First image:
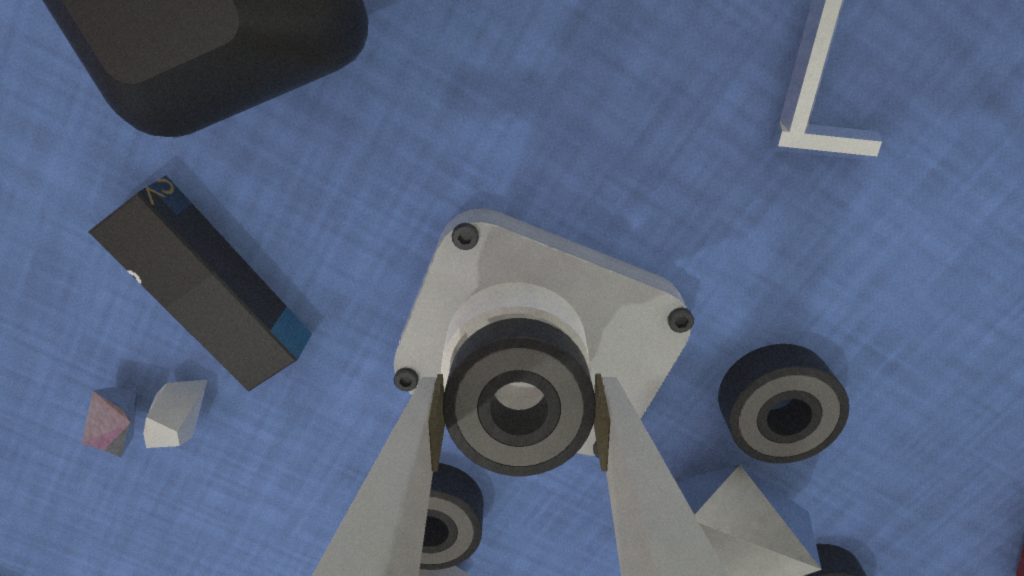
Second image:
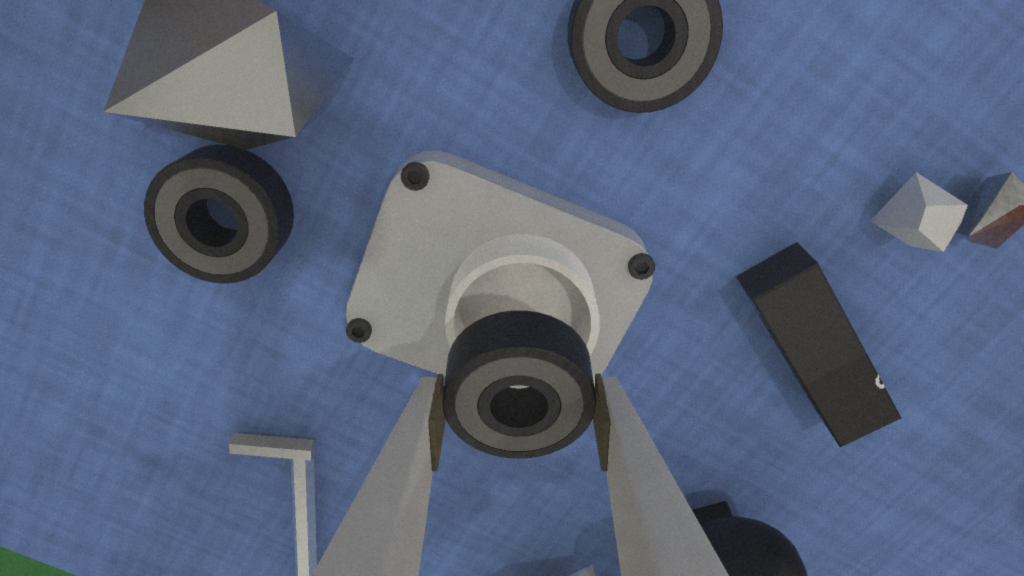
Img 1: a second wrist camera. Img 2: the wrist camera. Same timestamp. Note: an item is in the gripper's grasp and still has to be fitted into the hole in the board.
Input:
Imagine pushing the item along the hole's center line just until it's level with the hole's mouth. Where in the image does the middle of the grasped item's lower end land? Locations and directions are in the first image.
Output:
[519, 358]

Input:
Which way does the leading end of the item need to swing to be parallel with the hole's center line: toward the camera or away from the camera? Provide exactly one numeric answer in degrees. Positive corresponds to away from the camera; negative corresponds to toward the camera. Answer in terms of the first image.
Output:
-9

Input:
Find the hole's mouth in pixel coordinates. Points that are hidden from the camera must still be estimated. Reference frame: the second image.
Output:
[522, 326]

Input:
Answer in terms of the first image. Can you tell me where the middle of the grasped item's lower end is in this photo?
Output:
[519, 385]

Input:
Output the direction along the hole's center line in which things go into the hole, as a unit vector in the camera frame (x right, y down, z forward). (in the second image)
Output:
[0.01, -0.43, 0.90]

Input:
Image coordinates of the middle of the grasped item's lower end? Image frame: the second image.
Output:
[518, 368]

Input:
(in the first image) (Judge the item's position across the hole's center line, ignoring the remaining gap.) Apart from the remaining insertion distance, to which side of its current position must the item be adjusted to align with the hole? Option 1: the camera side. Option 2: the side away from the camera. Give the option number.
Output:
2

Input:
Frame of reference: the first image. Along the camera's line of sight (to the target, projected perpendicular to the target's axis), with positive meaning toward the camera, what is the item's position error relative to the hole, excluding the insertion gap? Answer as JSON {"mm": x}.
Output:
{"mm": 4}

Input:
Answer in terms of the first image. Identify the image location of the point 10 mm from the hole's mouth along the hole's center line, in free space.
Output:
[515, 394]

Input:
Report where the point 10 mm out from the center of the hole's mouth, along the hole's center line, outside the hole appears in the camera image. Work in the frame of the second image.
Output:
[522, 346]

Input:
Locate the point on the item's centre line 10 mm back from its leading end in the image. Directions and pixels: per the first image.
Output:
[519, 403]

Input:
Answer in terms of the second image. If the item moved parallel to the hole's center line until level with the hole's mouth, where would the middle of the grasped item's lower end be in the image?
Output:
[518, 341]

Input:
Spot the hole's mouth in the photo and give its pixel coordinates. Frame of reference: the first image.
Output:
[515, 372]

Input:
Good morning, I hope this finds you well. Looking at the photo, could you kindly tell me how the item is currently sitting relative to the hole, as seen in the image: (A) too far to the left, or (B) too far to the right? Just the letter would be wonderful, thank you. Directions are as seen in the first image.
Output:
B

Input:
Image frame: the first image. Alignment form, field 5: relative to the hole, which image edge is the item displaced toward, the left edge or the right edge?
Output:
Right edge

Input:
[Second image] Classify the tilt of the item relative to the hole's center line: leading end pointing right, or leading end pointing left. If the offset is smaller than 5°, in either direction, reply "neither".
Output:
neither
